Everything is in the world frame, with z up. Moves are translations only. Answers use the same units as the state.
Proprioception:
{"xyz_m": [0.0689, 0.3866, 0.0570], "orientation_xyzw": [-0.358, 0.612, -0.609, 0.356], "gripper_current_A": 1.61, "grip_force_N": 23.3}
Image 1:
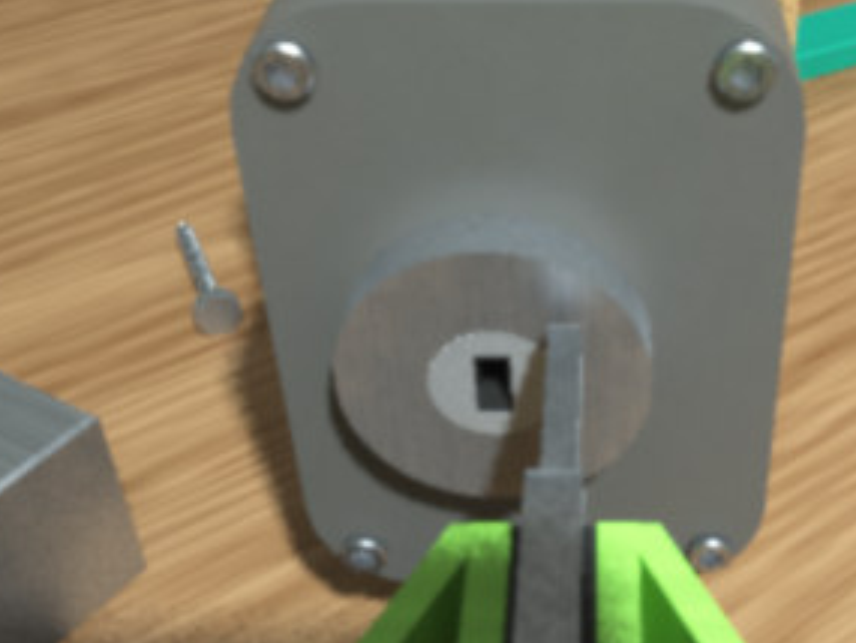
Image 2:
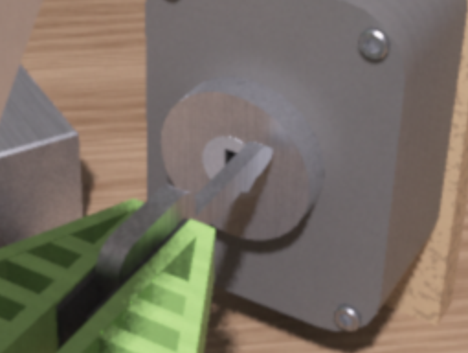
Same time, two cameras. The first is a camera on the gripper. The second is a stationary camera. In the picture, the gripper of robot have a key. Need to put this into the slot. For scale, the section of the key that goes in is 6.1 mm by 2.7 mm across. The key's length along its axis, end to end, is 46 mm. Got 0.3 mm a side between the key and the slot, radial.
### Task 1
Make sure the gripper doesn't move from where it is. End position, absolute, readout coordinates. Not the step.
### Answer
[0.0689, 0.3866, 0.0570]
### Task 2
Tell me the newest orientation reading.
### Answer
[-0.358, 0.612, -0.609, 0.356]
